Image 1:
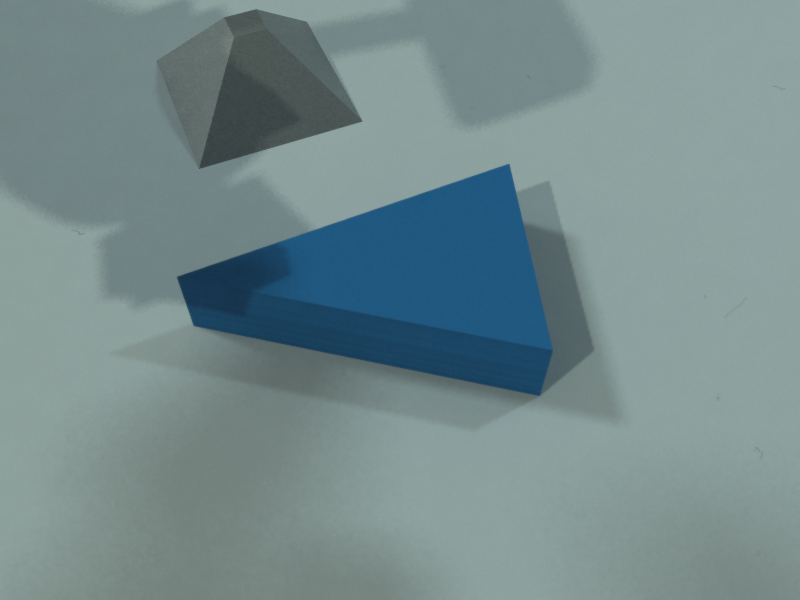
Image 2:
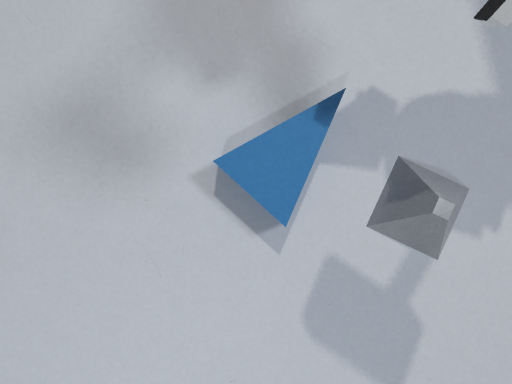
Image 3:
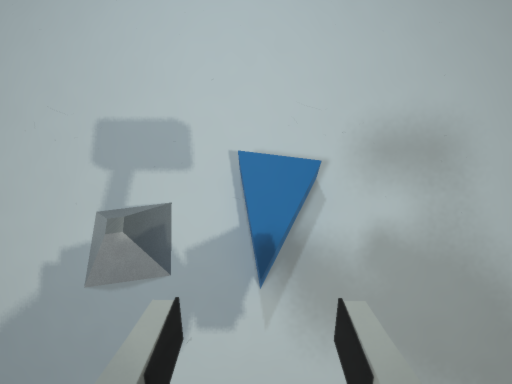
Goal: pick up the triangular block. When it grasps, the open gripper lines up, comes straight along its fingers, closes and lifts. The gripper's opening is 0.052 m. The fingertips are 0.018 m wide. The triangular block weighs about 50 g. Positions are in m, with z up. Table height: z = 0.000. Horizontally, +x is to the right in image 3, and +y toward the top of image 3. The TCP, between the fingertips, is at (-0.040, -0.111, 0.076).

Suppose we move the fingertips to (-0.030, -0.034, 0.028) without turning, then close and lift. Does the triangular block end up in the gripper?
No

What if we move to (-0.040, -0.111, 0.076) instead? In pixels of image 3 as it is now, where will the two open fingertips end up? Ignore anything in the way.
(183, 320) and (338, 321)

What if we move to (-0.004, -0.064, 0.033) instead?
(276, 236) and (372, 237)
